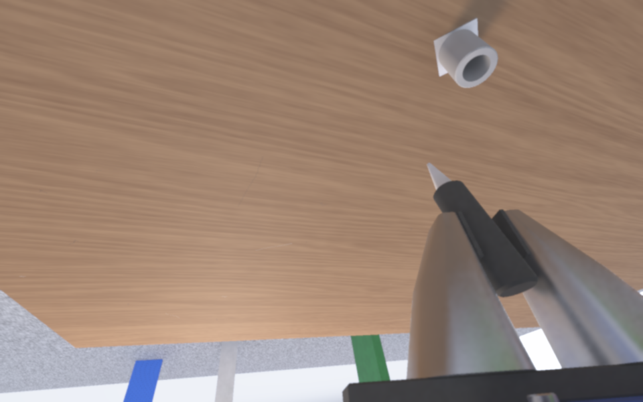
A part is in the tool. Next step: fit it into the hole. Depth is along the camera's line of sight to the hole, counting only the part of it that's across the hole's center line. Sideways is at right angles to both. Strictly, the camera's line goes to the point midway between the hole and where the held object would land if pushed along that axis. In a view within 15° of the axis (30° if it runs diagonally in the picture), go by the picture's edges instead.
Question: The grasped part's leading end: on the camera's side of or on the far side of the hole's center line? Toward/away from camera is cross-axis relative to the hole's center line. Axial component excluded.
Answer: far side
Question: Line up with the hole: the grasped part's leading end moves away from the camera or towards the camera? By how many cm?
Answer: towards, 1.73 cm
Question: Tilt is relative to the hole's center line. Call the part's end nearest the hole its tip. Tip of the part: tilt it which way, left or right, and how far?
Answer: 7° to the right
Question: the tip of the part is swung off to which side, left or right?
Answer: left
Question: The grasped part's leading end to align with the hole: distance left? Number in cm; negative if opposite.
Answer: -3.39
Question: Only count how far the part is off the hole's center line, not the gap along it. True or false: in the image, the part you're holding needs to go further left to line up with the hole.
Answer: False
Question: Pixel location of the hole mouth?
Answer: (476,68)
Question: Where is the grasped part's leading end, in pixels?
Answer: (428,164)
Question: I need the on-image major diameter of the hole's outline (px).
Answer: 33 px
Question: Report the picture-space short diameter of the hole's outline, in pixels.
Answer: 20 px
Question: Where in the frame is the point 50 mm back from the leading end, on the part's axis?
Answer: (496,259)
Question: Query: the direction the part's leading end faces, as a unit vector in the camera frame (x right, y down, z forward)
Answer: [-0.18, -0.73, 0.66]
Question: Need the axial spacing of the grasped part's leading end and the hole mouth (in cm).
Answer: 1.46 cm
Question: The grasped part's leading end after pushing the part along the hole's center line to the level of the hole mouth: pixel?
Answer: (419,144)
